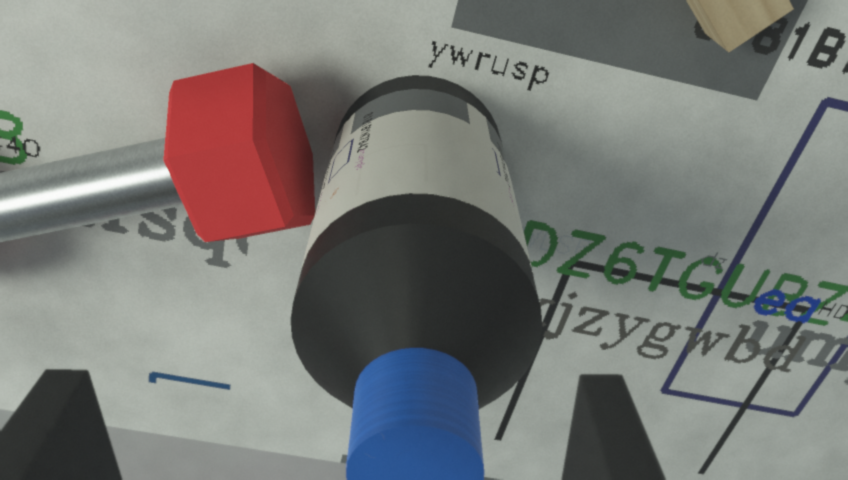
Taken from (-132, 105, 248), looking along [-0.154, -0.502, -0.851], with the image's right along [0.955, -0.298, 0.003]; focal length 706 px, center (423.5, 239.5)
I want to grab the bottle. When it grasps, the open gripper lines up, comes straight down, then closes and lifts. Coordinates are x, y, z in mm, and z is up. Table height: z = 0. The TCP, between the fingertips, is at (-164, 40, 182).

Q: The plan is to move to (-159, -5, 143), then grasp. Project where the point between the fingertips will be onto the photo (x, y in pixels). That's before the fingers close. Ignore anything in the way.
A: (455, 433)

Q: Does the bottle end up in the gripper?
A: Yes

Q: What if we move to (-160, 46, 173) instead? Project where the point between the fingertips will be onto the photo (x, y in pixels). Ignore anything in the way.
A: (360, 353)

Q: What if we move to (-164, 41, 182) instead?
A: (337, 430)
